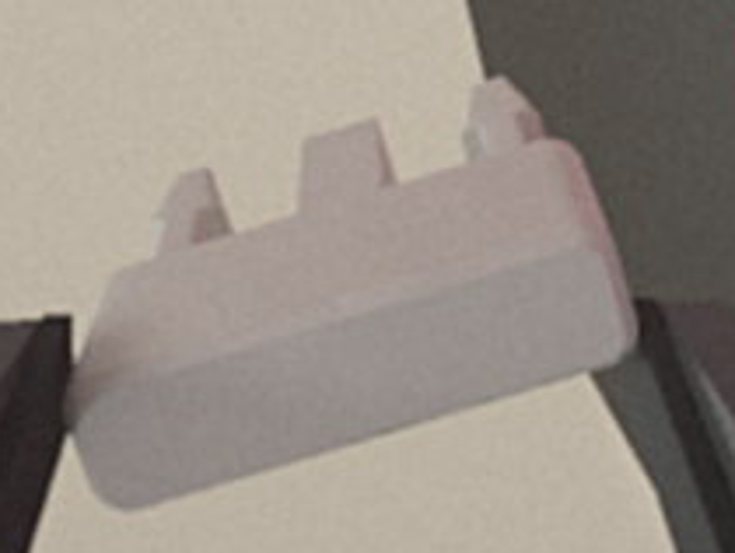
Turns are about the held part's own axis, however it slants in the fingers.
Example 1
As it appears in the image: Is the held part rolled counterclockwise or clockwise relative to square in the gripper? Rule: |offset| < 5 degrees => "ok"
Counterclockwise
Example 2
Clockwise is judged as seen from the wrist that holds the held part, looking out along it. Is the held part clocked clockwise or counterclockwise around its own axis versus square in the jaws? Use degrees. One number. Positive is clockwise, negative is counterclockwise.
-16.7
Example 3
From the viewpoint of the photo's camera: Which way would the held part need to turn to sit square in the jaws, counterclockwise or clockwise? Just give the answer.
Clockwise
